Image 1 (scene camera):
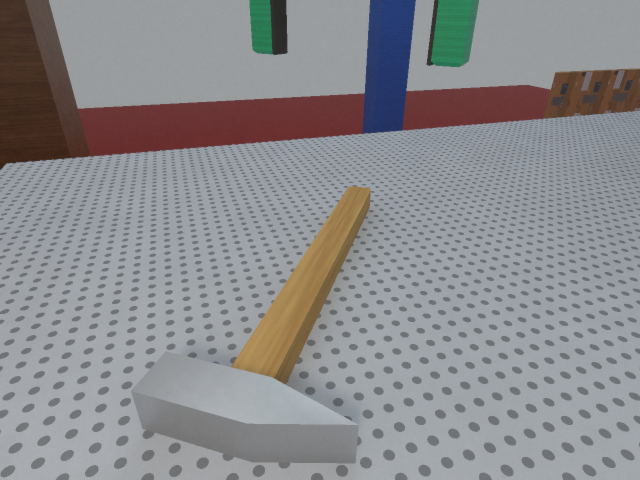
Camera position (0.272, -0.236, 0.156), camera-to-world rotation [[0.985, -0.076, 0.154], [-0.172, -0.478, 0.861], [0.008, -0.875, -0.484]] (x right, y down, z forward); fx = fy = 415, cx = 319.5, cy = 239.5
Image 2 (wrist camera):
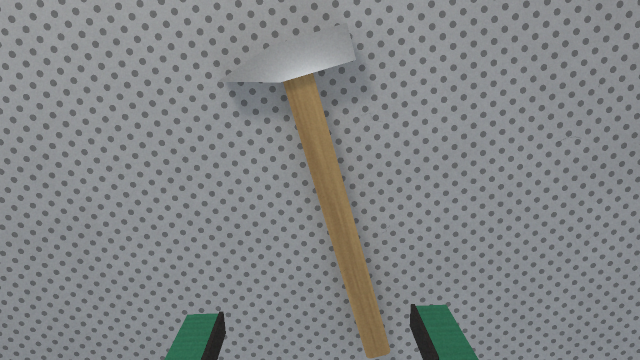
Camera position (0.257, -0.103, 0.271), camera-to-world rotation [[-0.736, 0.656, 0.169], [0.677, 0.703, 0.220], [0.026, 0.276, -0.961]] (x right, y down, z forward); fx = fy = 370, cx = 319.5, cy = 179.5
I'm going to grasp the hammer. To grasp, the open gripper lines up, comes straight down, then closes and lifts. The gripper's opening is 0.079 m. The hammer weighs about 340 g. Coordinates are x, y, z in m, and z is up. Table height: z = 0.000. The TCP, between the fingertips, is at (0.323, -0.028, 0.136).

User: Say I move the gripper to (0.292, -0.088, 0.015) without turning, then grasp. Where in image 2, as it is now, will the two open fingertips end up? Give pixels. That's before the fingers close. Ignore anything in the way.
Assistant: (230, 128) and (345, 125)

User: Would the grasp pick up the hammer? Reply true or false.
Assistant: true
